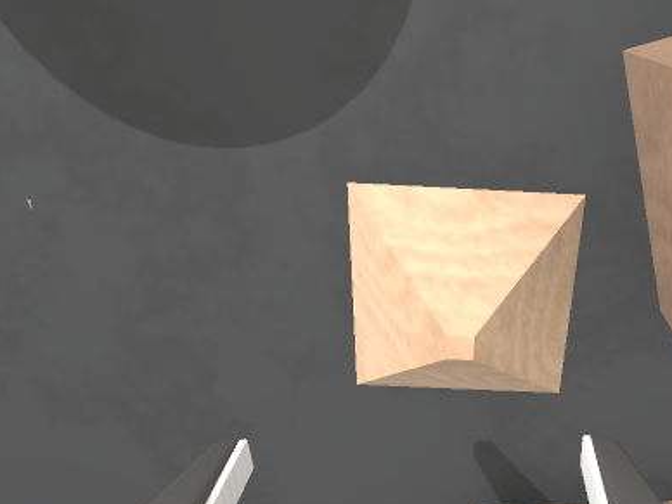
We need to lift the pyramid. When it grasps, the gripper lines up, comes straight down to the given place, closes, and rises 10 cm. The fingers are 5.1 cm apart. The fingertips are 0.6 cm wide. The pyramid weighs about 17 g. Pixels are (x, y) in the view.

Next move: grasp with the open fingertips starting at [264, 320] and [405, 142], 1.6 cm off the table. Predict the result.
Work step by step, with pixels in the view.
Way in: clear.
Between the pads: nothing. They close 1.2 cm short of it.
Answer: The fingers miss it, and close on air.
